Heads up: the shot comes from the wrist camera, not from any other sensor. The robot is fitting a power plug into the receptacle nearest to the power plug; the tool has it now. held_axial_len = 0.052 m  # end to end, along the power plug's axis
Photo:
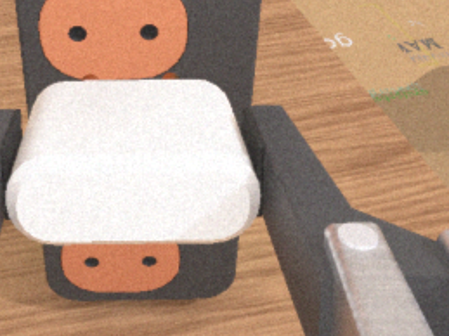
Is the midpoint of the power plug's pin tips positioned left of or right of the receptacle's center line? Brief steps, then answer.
Tip at (130, 80), receptacle at (113, 33)
Gap along the axis ≈ 20.4 mm
Pushed straight in, it lands at (129, 33)
Its miss has a component of 15.6 px right
Scale that way ≈ 3.77 px/mm
Offset = 15.6 / 3.77 = 4.1 mm
=> right
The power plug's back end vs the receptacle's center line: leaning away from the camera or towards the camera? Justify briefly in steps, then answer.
Tip at (130, 80)
50 mm back along its center line: (132, 200)
If it were straight, that would be at (136, 264)
The difference has a component of 54.9 px towards the camera
At about 4.16 px/mm, that's 54.9 / 4.16 = 13.2 mm
Its back end leans asin(13.2 / 50) = 15° that way, so its tip points away from the camera
=> towards
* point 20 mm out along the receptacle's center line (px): (113, 79)
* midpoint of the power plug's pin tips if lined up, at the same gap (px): (113, 80)
